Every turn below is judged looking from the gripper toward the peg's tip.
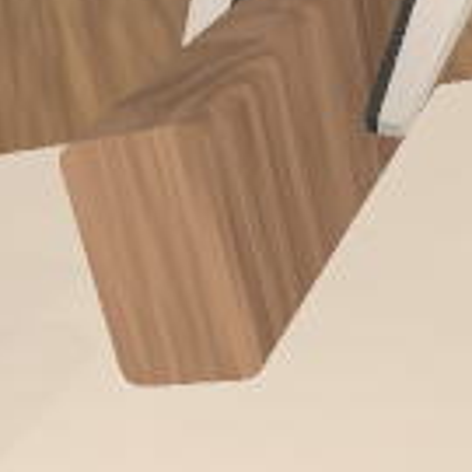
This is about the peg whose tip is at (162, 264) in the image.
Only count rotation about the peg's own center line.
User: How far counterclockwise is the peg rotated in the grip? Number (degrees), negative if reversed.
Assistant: -20
